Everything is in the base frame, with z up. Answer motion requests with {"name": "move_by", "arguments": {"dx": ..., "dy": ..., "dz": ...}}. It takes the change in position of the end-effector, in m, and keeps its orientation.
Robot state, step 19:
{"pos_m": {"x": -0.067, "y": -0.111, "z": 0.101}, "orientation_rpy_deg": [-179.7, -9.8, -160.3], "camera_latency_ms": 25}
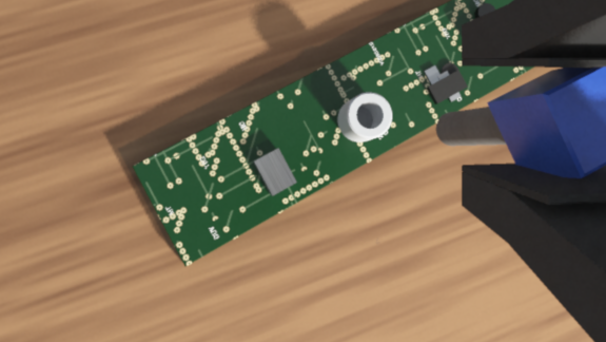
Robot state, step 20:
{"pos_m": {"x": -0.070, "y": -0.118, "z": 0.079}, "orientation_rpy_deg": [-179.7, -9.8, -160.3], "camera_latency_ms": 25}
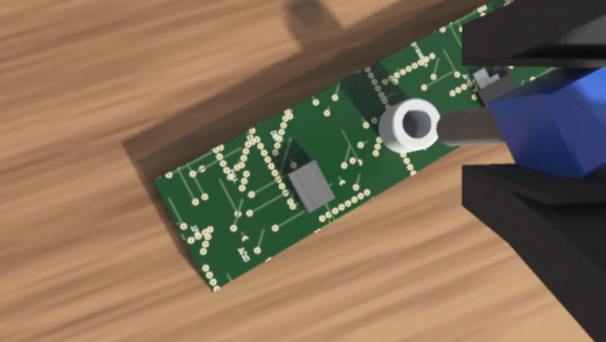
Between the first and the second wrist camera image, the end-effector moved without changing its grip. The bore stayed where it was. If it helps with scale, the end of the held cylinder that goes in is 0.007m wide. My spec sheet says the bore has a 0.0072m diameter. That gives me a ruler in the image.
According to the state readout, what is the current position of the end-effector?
{"x": -0.070, "y": -0.118, "z": 0.079}
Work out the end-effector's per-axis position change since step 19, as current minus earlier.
{"x": -0.003, "y": -0.007, "z": -0.022}
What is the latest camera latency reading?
25 ms
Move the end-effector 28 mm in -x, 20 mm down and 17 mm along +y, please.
{"name": "move_by", "arguments": {"dx": -0.028, "dy": 0.017, "dz": -0.020}}
